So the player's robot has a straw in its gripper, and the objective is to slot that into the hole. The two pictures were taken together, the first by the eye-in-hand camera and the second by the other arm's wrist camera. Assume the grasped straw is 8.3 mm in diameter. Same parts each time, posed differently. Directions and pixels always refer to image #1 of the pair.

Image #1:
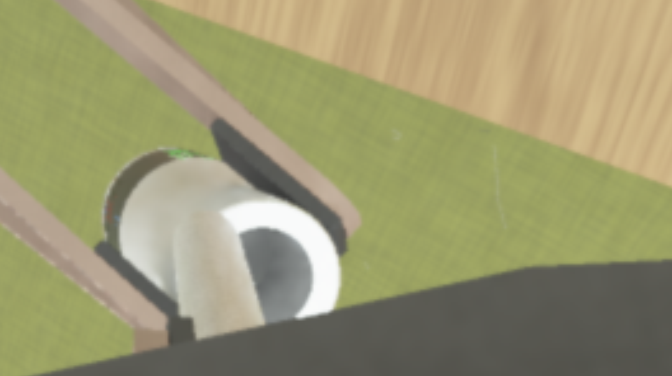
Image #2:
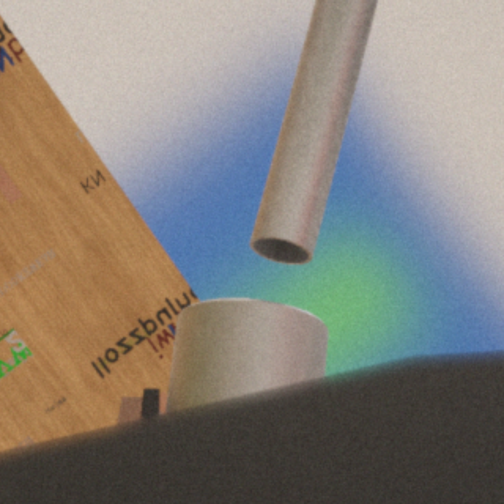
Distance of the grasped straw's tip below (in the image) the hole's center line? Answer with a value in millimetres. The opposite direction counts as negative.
-5.5
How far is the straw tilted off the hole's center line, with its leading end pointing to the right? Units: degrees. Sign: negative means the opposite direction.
+6.4
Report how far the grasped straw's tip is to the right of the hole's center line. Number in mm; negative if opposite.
-8.5
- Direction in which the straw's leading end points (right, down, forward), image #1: [0.02, -0.23, 0.97]

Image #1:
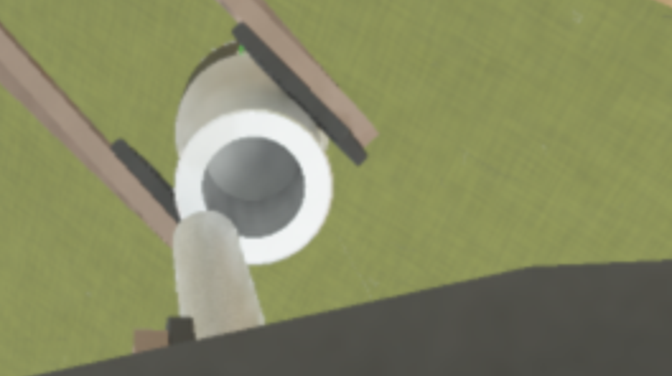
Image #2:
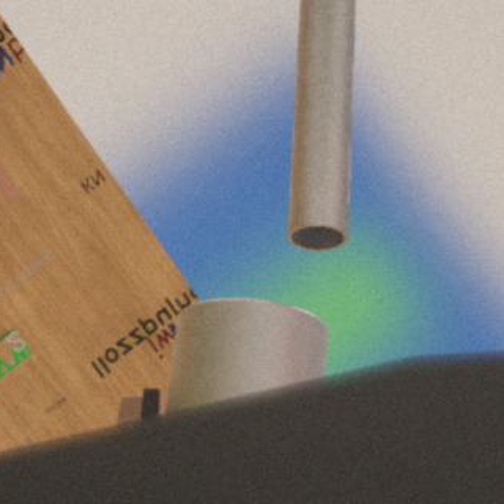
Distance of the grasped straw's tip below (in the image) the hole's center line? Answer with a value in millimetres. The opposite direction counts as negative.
+4.9
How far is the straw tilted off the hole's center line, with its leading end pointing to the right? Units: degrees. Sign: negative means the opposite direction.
-3.5
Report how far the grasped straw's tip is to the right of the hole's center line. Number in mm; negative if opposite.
-5.9
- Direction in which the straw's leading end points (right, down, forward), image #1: [0.02, -0.23, 0.97]

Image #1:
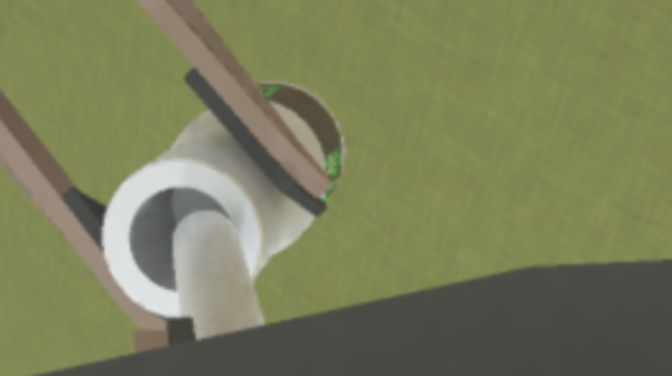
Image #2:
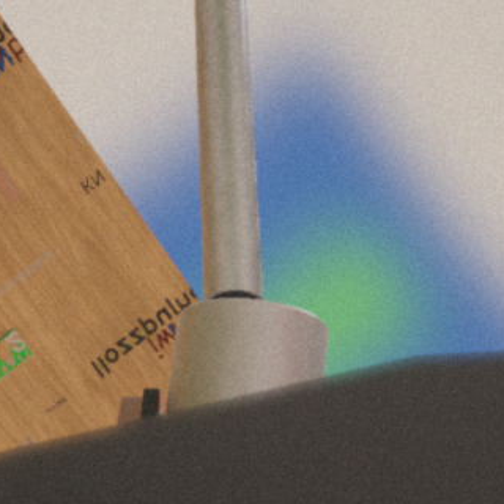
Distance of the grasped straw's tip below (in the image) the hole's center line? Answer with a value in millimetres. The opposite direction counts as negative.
-0.3
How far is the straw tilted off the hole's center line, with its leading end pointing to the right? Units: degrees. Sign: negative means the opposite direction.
-11.9
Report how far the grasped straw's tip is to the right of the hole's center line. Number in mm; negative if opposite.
+3.7
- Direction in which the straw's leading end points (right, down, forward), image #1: [0.02, -0.23, 0.97]
